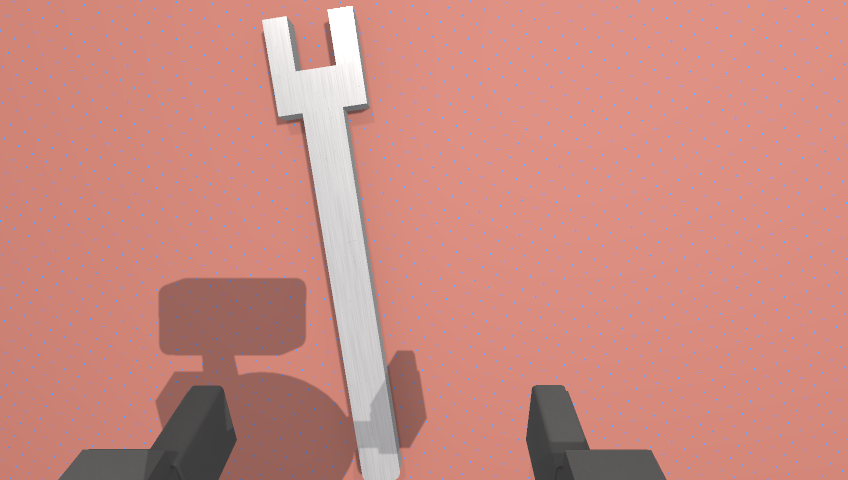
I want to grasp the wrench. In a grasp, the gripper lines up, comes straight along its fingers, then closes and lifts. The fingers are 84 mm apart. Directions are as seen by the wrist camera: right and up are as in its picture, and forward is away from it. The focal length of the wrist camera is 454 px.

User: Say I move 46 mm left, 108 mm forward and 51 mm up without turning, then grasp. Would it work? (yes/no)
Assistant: yes

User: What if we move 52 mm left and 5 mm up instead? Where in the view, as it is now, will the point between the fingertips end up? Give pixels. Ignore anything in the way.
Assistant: (193, 395)

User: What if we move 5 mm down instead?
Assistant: (379, 431)
